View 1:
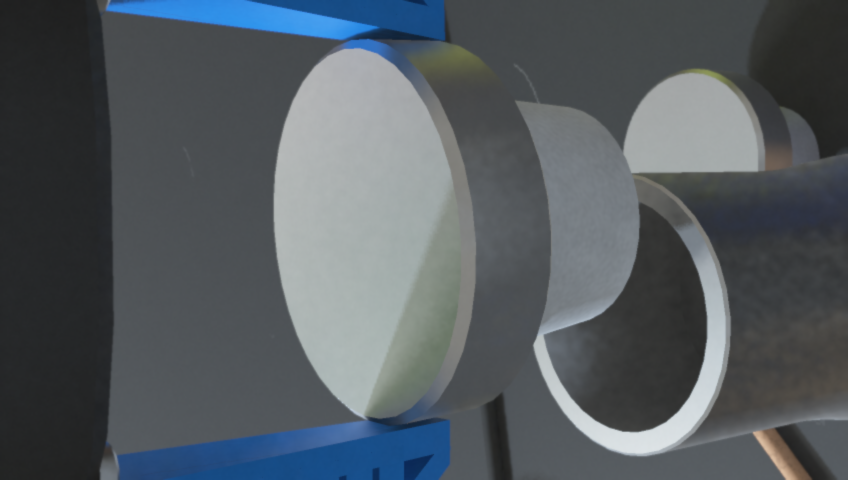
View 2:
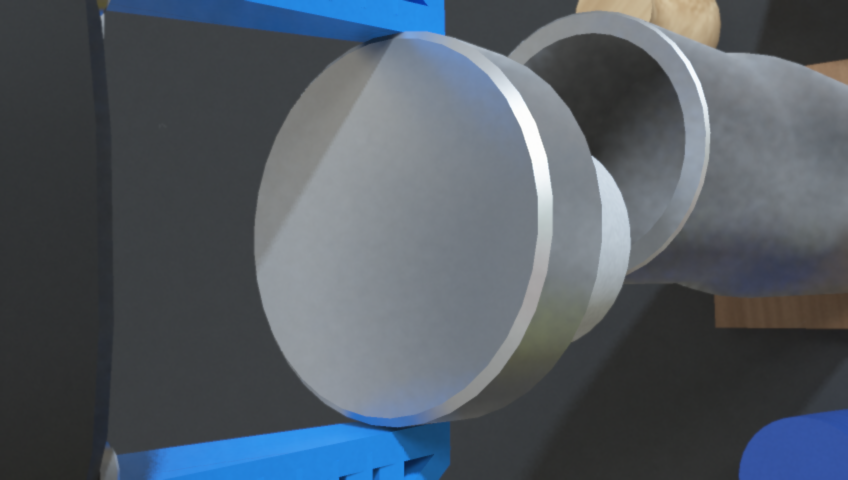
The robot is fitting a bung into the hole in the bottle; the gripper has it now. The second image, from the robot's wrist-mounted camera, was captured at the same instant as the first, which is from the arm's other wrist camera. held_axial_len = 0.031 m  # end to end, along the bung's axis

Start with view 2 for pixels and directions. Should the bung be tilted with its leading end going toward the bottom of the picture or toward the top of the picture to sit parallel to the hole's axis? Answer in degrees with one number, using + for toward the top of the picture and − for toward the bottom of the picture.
2.3

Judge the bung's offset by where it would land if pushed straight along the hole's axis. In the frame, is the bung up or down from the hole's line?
It's down from the line in the frame.

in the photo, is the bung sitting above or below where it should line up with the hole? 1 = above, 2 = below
2
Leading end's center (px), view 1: (561, 215)
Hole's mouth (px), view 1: (615, 314)
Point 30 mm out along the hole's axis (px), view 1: (430, 335)
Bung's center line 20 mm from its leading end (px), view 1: (432, 227)
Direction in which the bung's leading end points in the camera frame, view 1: [0.83, -0.09, 0.55]
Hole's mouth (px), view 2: (579, 147)
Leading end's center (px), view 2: (536, 244)
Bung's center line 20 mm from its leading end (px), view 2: (441, 233)
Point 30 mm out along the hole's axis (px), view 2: (444, 123)
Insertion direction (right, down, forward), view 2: [0.64, 0.02, 0.77]
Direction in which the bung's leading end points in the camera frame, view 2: [0.64, 0.06, 0.77]
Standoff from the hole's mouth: 10 mm
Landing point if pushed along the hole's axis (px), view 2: (574, 245)
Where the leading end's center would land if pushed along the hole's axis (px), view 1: (615, 213)
